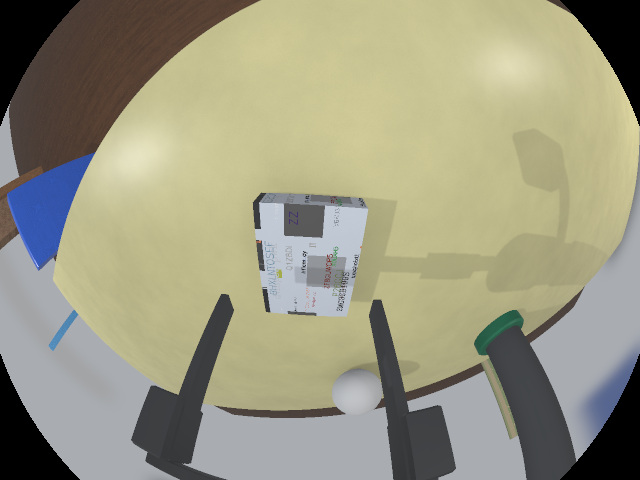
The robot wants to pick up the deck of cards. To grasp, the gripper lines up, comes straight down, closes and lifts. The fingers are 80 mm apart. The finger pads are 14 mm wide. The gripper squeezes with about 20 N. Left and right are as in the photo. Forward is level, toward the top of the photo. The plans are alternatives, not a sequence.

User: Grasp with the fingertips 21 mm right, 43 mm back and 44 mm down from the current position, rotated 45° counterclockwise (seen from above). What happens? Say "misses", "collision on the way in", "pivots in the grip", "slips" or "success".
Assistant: slips

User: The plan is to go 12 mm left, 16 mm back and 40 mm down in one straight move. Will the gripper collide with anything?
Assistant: Yes.

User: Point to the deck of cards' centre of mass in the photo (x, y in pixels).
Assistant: [308, 262]

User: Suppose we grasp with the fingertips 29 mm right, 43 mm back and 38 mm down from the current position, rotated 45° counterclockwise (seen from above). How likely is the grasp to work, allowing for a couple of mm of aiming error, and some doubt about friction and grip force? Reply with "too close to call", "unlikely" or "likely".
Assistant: unlikely

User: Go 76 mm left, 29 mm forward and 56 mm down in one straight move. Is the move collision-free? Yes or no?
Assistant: No

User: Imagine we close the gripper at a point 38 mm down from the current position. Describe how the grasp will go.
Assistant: It's held firmly, and lifts cleanly.

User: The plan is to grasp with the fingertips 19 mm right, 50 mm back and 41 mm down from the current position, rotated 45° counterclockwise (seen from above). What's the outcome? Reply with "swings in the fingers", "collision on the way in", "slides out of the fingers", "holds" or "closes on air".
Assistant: slides out of the fingers

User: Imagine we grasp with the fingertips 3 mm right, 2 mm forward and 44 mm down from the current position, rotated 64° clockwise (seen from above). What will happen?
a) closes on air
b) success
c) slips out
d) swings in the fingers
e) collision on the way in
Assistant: e

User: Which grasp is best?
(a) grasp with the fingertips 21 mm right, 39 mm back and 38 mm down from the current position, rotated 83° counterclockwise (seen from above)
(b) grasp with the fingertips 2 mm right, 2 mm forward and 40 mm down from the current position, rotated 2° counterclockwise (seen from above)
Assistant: (b)

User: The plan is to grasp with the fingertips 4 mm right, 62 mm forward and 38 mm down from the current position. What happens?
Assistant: The fingers miss it, and close on air.
